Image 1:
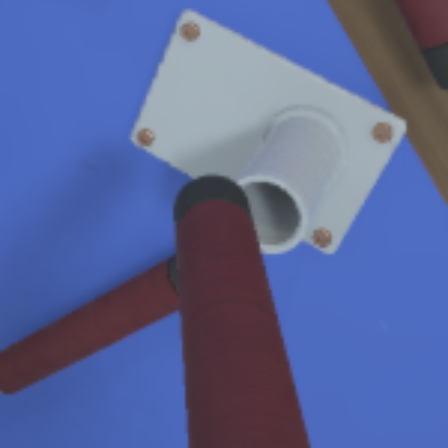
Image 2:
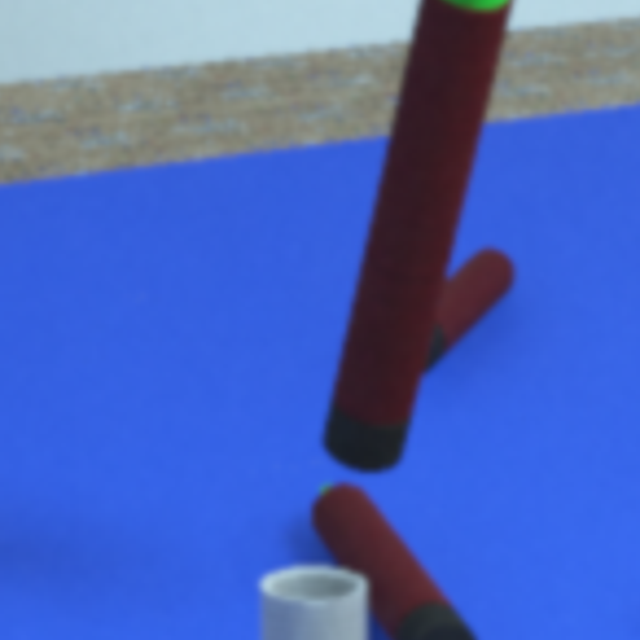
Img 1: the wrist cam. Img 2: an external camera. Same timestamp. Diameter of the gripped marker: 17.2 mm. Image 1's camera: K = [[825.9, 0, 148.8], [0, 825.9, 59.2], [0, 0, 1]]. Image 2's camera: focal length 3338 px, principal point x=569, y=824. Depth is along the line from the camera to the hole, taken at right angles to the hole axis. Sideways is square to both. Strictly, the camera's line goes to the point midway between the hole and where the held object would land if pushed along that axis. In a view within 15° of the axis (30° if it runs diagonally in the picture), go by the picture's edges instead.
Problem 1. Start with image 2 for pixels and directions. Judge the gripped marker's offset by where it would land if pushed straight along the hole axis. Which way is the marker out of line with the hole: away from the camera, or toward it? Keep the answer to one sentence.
It is out of line away from the camera.
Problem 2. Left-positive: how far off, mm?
-10 mm
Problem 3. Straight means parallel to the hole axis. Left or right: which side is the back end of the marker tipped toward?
Right
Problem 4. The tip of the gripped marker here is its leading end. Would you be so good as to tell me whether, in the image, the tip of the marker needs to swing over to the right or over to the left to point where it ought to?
It needs to swing 9.7° over to the right.
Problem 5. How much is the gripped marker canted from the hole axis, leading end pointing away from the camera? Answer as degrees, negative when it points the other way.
21.1
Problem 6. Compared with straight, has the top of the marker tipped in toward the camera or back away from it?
It has tipped 21.1 degrees in toward the camera.
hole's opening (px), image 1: x=264, y=214
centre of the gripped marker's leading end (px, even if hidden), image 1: x=211, y=207
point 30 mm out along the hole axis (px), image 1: x=228, y=274
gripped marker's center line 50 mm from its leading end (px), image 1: x=232, y=346
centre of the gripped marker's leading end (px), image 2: x=361, y=450
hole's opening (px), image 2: x=313, y=584
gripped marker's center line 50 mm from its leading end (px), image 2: x=408, y=251
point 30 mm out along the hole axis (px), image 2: x=314, y=444
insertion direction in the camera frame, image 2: [-0.04, 0.92, 0.39]
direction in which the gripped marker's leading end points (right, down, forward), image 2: [-0.22, 0.71, 0.67]
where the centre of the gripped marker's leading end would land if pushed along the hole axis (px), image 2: x=360, y=568
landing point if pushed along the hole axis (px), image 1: x=243, y=163
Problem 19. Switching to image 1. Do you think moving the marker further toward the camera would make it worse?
Yes
